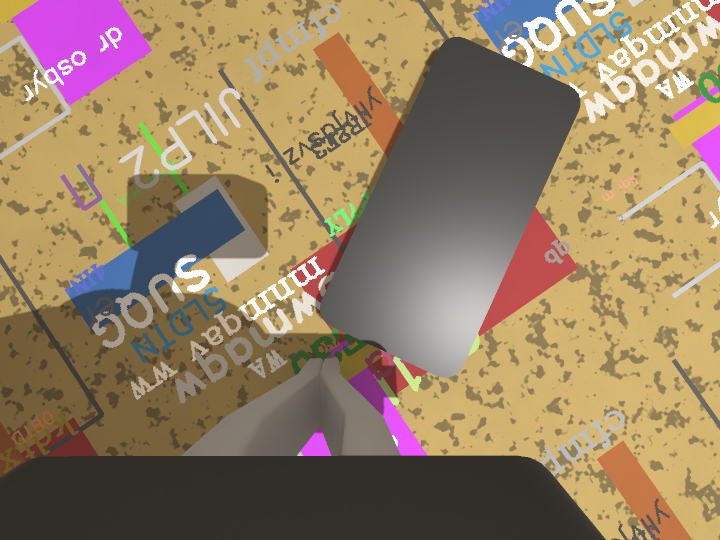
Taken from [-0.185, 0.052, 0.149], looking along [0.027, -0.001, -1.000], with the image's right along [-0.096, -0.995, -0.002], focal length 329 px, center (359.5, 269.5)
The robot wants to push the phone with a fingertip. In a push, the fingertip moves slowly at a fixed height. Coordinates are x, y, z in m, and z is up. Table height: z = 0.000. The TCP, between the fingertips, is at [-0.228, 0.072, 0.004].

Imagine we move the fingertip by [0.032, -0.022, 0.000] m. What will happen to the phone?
It slides along with almost no turn.

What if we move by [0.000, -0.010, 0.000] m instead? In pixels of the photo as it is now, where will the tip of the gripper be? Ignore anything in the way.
[346, 381]

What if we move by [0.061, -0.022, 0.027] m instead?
[362, 230]
